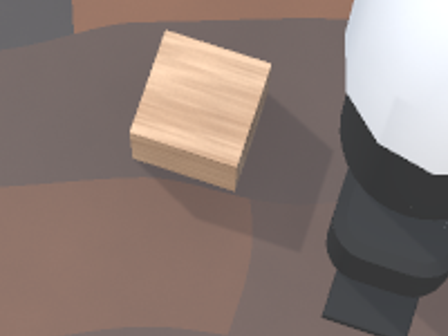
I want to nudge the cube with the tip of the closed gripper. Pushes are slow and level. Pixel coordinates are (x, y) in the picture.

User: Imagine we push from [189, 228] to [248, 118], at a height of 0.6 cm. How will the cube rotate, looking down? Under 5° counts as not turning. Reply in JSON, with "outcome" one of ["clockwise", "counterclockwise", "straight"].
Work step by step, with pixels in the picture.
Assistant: In the picture, it goes mostly up.
The center of mass is at [200, 112]. Projected to the push's height, it's at [200, 120].
The push's line passes right of the center of mass.
Pushing up, right of the center of mass, turns it counterclockwise.
Answer: {"outcome": "counterclockwise"}
